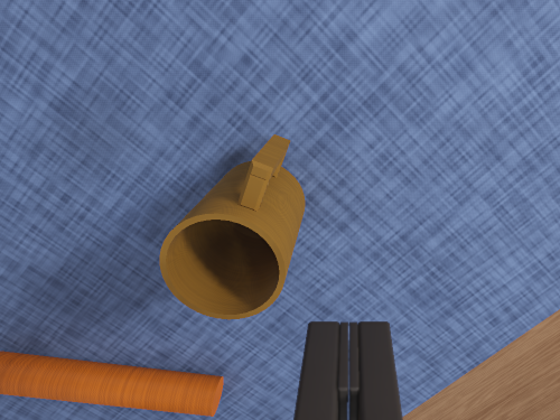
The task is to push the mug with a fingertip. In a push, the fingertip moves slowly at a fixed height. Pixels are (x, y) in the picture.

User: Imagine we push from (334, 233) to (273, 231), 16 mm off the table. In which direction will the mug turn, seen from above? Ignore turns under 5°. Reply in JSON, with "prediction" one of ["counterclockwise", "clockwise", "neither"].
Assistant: {"prediction": "clockwise"}
